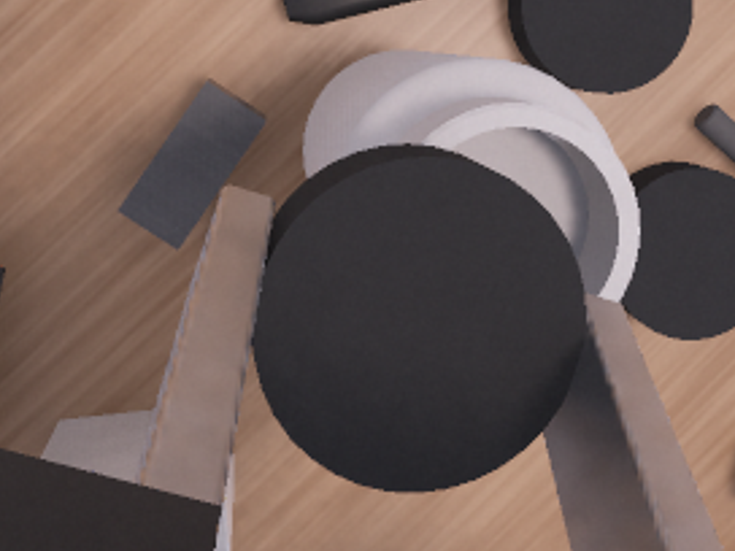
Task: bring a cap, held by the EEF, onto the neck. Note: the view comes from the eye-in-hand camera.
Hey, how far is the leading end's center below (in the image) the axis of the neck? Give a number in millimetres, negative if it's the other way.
7.4
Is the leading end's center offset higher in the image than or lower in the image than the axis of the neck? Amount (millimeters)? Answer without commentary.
lower, 7.4 mm
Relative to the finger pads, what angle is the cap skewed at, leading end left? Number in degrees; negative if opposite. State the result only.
3.0
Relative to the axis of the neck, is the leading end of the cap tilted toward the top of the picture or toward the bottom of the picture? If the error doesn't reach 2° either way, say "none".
none
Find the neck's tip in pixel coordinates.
(514, 235)
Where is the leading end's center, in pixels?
(402, 296)
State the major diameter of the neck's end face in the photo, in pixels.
255 px
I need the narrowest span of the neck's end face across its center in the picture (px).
245 px
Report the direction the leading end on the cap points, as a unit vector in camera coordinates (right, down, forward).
[-0.16, -0.06, 0.98]
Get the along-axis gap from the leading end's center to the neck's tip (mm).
3.3 mm
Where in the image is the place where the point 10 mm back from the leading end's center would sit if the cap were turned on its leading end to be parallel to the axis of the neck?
(414, 317)
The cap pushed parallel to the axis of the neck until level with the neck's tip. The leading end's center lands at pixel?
(398, 290)
